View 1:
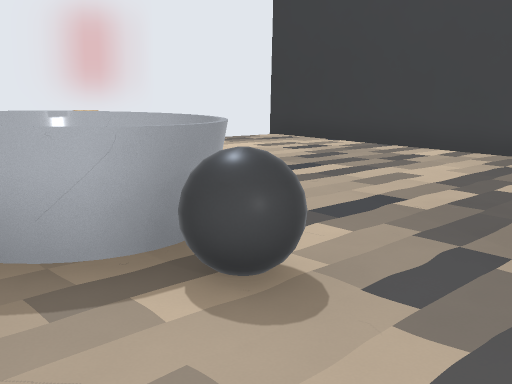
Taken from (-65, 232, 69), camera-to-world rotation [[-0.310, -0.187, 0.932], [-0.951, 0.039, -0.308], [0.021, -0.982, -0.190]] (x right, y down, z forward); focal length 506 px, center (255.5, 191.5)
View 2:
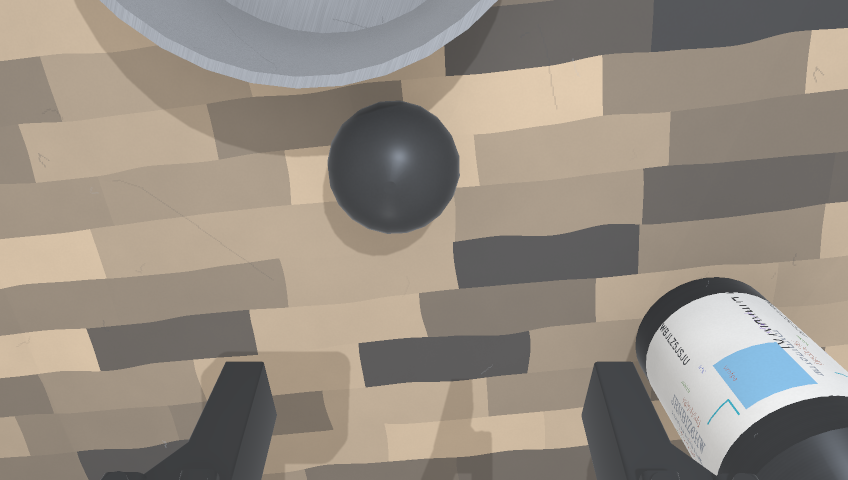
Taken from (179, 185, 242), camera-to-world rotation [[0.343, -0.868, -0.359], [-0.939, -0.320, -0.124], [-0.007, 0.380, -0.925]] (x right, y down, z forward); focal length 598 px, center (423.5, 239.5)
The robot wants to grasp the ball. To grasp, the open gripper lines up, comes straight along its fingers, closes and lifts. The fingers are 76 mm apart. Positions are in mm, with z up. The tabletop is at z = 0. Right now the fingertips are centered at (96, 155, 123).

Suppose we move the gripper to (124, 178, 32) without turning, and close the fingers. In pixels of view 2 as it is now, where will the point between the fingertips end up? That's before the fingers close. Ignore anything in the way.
(393, 156)

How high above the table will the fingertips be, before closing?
32 mm

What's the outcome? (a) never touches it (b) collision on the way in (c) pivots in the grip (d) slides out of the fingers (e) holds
e

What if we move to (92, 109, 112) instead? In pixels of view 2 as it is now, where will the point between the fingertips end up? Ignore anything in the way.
(583, 427)

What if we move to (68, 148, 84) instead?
(419, 391)

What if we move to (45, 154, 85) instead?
(376, 439)

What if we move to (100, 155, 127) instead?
(435, 387)

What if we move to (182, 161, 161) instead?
(619, 37)

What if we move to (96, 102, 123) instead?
(626, 451)
